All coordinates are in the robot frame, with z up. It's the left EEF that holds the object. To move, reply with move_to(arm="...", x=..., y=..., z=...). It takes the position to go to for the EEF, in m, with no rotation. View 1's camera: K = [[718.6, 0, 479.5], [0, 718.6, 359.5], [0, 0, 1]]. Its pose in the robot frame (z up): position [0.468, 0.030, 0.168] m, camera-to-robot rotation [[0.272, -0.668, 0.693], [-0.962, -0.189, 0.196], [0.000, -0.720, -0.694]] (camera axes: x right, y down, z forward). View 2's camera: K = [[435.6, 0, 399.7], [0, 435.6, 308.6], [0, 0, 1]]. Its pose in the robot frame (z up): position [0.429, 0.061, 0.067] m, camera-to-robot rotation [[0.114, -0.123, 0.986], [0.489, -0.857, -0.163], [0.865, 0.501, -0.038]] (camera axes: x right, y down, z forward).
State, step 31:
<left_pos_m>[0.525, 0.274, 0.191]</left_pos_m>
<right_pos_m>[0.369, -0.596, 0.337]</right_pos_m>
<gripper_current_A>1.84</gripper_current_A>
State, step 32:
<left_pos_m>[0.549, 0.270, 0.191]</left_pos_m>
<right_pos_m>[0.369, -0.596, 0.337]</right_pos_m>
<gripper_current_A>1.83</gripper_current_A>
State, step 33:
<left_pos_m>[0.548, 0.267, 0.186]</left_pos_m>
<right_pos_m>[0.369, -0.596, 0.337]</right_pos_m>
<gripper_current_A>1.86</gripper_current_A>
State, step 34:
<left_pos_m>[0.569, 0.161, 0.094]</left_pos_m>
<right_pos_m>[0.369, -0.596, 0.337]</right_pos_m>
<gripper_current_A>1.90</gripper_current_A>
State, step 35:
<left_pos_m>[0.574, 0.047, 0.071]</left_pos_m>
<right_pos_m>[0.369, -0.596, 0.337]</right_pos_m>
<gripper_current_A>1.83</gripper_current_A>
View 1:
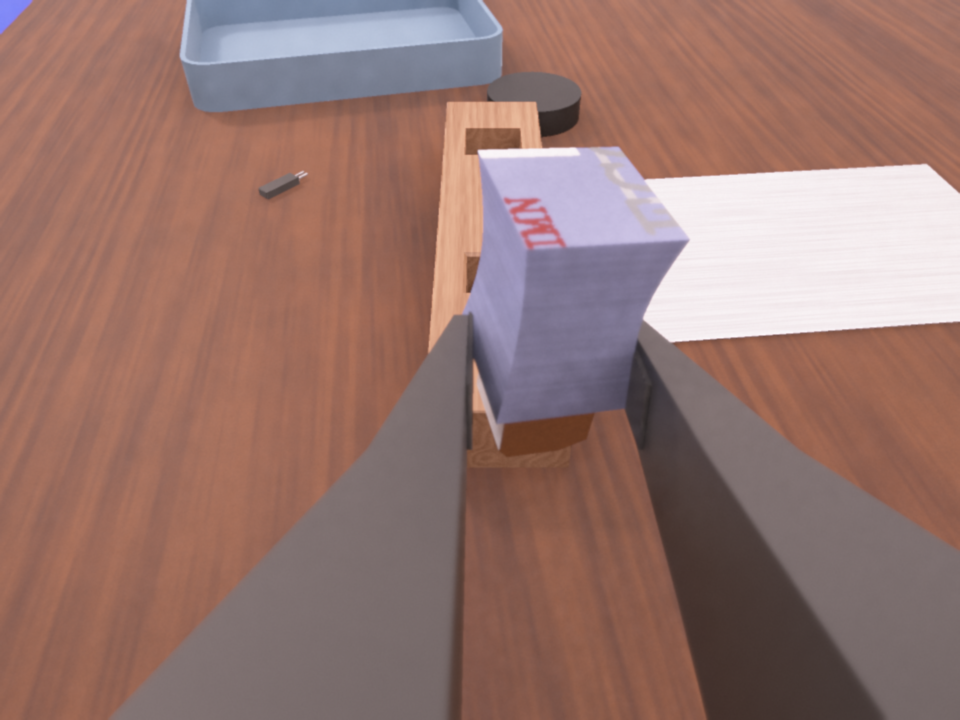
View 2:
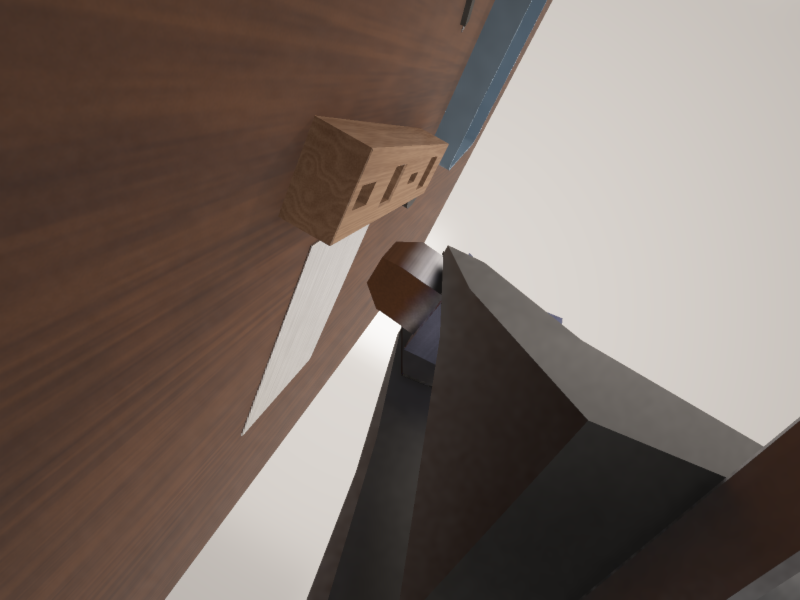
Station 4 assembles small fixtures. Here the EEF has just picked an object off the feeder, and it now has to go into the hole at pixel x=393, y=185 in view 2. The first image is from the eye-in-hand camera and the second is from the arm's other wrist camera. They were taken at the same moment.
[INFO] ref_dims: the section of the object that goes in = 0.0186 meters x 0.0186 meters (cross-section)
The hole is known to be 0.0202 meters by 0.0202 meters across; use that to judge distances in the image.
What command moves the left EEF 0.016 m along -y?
move_to(arm="left", x=0.574, y=0.031, z=0.071)
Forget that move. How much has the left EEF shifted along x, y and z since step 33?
[0.026, -0.220, -0.115]
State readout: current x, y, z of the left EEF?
[0.574, 0.047, 0.071]
